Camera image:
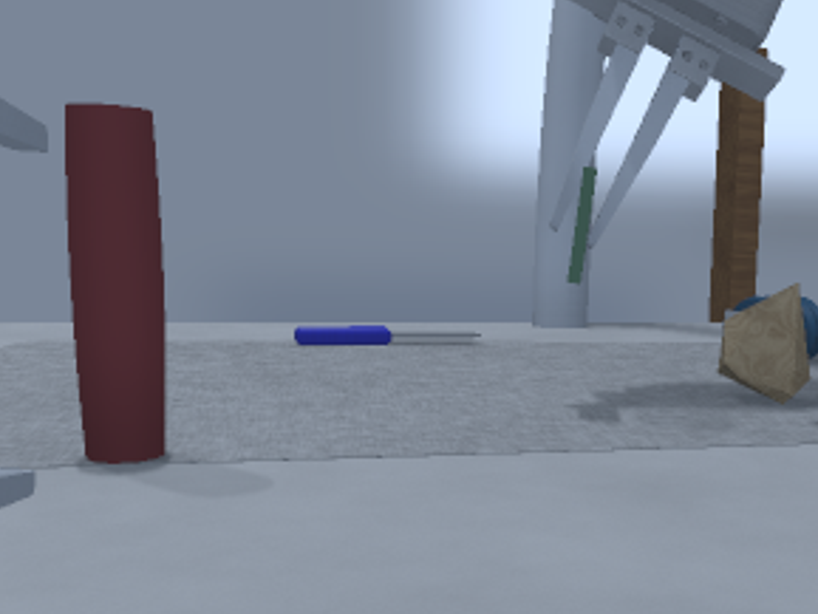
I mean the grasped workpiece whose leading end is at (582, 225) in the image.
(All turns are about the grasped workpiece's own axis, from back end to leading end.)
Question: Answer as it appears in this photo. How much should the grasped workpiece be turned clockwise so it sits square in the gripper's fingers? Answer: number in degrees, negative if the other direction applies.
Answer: +17

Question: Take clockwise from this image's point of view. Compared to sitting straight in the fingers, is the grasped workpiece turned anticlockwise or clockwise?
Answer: Anticlockwise

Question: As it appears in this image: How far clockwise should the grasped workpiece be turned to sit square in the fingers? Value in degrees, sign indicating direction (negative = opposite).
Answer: +17

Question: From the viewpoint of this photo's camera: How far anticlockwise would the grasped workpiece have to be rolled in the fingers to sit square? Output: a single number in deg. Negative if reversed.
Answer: -17
